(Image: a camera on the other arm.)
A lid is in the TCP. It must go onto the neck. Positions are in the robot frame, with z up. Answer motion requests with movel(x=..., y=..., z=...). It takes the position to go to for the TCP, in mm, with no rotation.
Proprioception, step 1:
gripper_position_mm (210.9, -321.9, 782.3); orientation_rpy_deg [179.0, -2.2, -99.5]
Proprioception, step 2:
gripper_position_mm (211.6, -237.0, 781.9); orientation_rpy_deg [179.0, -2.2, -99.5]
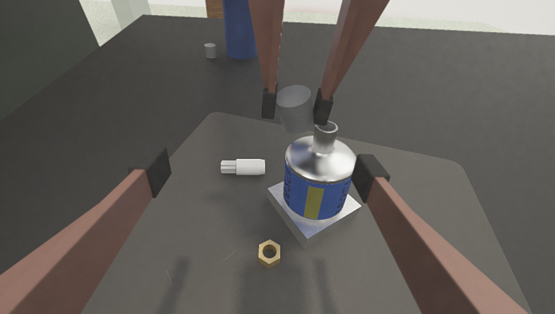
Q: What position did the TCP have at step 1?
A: (210.9, -321.9, 782.3)
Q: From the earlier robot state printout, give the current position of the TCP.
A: (211.6, -237.0, 781.9)
